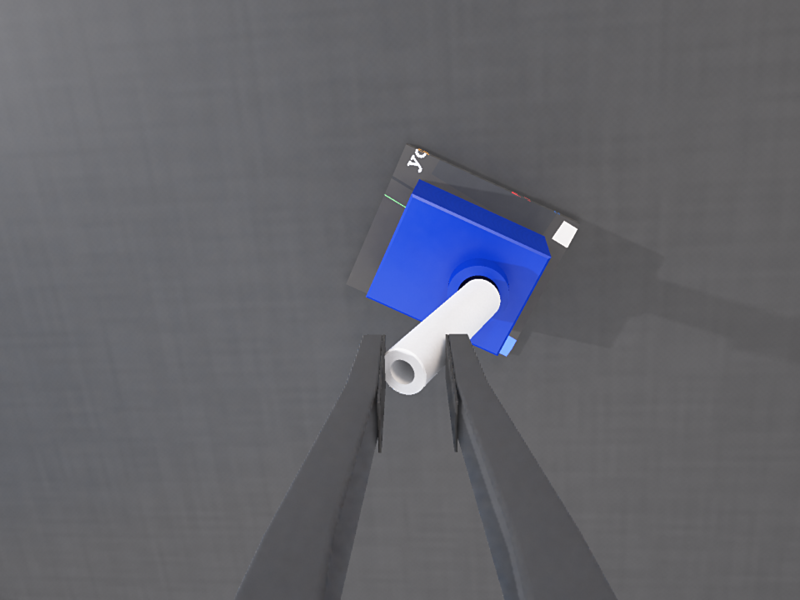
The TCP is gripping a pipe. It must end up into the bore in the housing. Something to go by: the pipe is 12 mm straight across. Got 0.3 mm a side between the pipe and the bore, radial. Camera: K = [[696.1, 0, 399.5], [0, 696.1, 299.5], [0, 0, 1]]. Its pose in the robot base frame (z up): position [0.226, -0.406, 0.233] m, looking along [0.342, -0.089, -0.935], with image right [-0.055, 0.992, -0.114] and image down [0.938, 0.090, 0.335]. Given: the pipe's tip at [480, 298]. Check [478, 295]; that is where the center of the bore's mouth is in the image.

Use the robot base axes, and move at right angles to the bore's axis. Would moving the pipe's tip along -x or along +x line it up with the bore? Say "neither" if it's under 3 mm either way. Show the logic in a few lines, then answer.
Move right ≈ -0.8 mm, along [-0.07, 1.00, 0.00]
Move to the far side ≈ -0.1 mm, along [1.00, 0.07, 0.00]
x: -0.8 × -0.07 + -0.1 × 1.0 = 0.0 mm
Answer: neither
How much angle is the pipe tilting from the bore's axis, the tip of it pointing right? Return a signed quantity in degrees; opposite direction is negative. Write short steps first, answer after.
Tip at [480, 298]
50 mm back along its center line: [403, 370]
If it were straight, that would be at [479, 372]
The difference has a component of 76.6 px left
At about 4.35 px/mm, that's 76.6 / 4.35 = 17.6 mm
Its rear end leans asin(17.6 / 50) = 21° that way, so its tip points right
Answer: +21
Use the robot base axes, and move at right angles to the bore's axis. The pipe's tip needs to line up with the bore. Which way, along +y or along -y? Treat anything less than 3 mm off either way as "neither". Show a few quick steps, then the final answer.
Move right ≈ -0.8 mm, along [-0.07, 1.00, 0.00]
Move to the far side ≈ -0.1 mm, along [1.00, 0.07, 0.00]
y: -0.8 × 1.0 + -0.1 × 0.07 = -0.8 mm
Answer: neither
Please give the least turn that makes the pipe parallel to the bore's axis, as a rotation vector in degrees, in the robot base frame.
[-20, -4, 0]
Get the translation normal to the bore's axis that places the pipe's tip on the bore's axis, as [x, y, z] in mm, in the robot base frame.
[0.0, -0.8, 0.0]
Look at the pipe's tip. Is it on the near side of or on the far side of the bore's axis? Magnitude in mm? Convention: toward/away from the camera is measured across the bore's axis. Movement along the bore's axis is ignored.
far side, 0.1 mm
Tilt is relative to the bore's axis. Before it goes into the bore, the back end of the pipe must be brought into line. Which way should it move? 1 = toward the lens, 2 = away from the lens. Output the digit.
1
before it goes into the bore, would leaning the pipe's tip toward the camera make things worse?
yes
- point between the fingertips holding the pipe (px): [415, 355]
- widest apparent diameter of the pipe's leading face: 41 px
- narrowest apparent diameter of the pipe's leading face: 35 px
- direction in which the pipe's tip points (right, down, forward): [0.46, -0.34, 0.82]
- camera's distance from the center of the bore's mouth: 20.8 cm
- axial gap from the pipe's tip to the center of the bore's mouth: 2.3 mm
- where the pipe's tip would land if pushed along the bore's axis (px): [480, 295]
